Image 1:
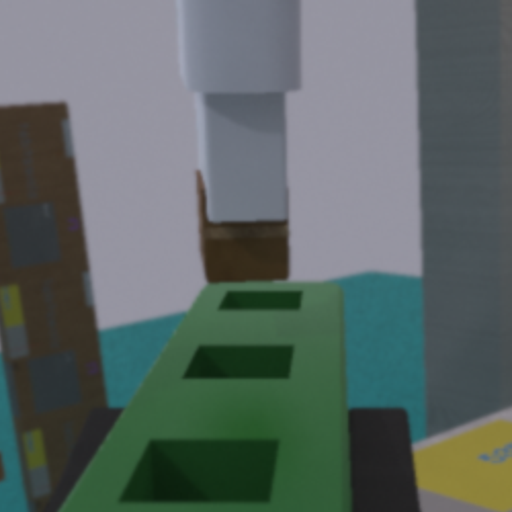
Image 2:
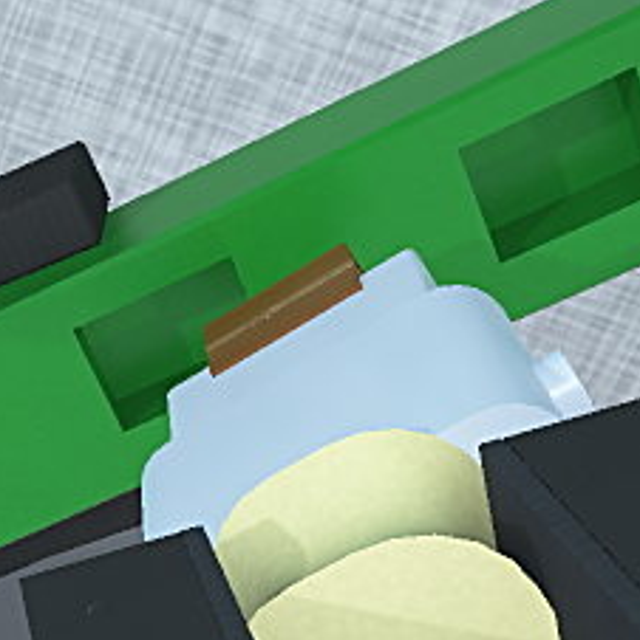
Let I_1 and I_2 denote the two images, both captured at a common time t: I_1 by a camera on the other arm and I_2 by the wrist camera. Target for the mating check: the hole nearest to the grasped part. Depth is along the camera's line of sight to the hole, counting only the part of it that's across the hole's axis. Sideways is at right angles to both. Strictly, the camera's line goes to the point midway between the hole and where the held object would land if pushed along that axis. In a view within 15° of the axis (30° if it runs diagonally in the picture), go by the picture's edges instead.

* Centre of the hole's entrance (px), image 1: (241, 360)
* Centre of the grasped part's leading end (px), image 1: (243, 268)
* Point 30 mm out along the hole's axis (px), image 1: (233, 119)
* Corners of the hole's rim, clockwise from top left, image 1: (198, 345), (294, 345), (289, 378), (181, 378)
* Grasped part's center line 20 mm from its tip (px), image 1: (237, 116)
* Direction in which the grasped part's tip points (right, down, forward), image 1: [0.00, 0.90, 0.43]
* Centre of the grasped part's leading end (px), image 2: (300, 325)
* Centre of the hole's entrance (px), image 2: (175, 346)
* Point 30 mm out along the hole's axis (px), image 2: (213, 462)
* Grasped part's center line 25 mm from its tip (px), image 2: (330, 433)
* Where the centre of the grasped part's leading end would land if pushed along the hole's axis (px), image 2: (283, 292)
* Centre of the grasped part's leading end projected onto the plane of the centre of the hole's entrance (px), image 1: (245, 339)
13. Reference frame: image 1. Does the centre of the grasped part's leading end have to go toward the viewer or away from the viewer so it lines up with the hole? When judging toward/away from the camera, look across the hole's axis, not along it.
Toward
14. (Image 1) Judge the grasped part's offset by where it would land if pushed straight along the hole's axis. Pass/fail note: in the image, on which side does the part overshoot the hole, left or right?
Right
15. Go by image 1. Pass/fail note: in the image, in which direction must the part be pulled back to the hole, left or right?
Left
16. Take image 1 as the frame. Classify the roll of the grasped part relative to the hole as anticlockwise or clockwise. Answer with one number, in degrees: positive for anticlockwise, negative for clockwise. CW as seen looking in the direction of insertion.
9
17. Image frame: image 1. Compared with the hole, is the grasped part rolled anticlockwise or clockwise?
Anticlockwise
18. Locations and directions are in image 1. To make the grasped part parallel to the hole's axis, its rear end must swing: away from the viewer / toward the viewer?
Away
